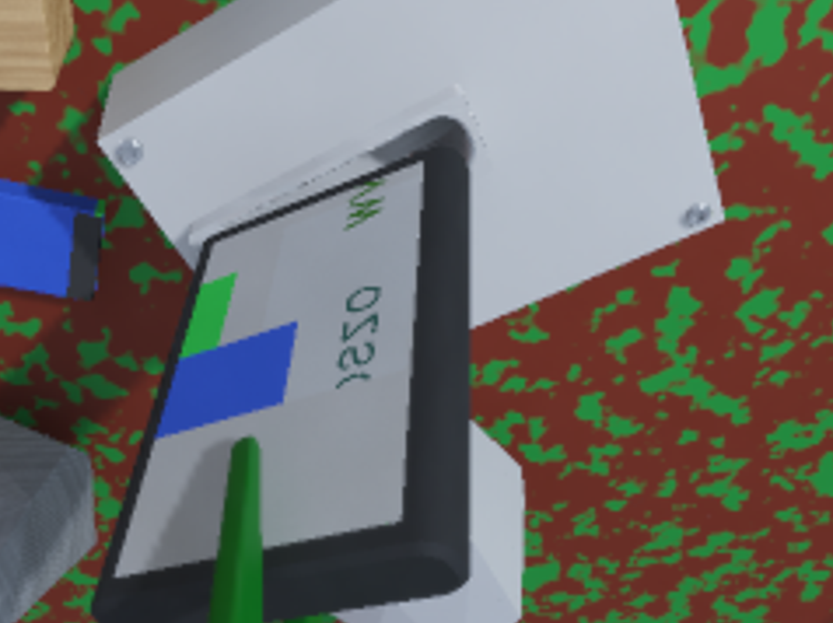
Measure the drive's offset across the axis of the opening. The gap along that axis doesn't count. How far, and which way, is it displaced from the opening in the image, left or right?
2.0 mm left
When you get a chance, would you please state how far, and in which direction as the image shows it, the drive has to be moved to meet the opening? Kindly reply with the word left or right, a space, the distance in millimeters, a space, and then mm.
right 2.0 mm
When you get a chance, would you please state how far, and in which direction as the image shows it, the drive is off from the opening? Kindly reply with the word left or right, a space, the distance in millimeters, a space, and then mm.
left 2.0 mm
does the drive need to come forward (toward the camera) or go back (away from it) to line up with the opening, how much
back, 6.4 mm
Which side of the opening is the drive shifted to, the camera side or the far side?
The camera side, 6.4 mm.
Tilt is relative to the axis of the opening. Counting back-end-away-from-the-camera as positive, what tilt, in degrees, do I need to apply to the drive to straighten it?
-4 degrees
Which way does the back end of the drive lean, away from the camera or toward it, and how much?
Away from the camera, 4 degrees.
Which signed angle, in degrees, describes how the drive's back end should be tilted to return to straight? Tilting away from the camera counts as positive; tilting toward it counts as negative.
-4°
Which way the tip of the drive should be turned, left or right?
It should be turned to the left.
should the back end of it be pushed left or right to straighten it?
right
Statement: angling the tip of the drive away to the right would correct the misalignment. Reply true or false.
false
